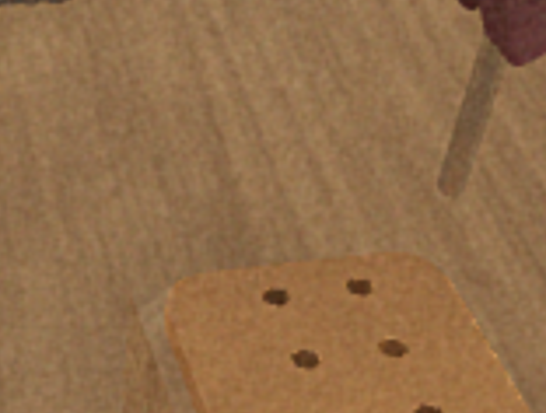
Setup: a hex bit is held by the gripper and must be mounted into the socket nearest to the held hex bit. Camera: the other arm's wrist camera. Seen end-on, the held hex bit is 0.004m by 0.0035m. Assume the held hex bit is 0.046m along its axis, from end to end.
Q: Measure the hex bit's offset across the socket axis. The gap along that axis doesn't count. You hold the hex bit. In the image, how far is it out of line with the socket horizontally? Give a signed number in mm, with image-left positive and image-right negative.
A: -1.8 mm
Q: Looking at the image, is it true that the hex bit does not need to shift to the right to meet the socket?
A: Yes
